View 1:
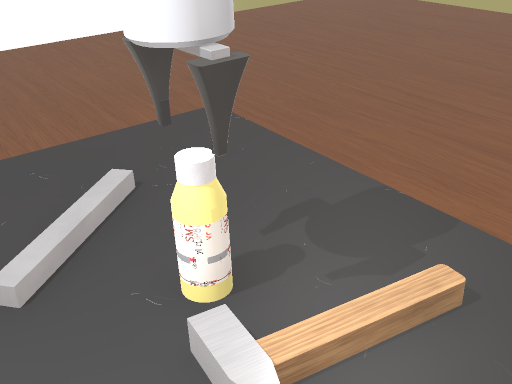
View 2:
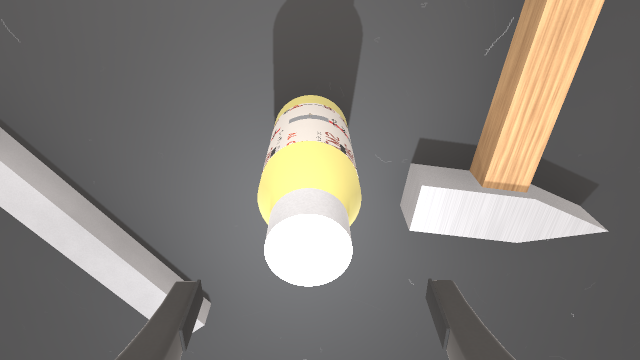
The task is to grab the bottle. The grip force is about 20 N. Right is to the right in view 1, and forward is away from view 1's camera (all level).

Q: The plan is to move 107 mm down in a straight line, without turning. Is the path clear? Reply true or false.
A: false
